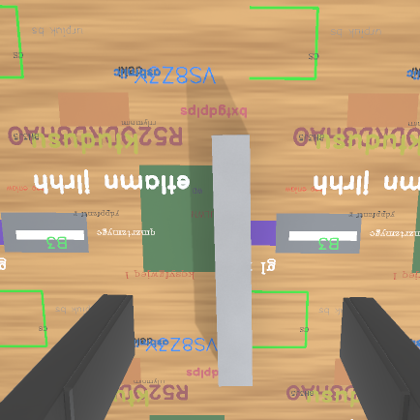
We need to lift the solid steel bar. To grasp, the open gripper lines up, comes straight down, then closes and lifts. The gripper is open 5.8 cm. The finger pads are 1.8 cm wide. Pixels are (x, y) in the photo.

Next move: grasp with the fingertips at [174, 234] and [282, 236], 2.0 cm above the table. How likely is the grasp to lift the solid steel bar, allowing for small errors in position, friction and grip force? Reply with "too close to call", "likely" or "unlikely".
too close to call
